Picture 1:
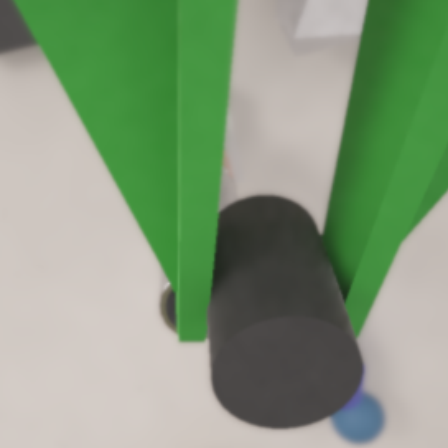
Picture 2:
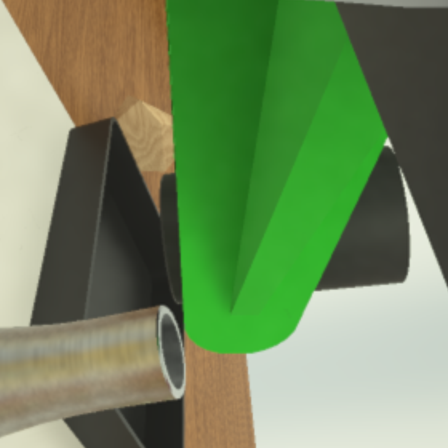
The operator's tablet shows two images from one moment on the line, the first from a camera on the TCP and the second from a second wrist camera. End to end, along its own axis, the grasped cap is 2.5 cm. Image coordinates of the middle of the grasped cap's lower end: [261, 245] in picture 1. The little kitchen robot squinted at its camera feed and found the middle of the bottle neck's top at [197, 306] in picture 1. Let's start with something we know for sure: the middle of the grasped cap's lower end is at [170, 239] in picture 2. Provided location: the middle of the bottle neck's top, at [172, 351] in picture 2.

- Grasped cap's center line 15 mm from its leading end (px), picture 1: [274, 314]
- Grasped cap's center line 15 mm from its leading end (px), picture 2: [298, 224]
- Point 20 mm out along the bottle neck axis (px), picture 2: [338, 322]
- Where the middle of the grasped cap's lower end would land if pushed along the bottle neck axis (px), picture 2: [144, 244]
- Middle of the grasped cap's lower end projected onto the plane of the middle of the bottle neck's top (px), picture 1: [258, 236]
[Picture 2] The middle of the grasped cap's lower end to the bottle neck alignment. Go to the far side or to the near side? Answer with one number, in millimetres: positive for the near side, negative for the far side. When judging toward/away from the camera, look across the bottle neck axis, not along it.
-3.5
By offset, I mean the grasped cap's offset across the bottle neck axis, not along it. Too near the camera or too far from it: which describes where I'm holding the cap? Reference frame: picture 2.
Too near the camera.
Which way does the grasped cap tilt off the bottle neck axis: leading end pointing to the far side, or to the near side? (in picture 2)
Near side
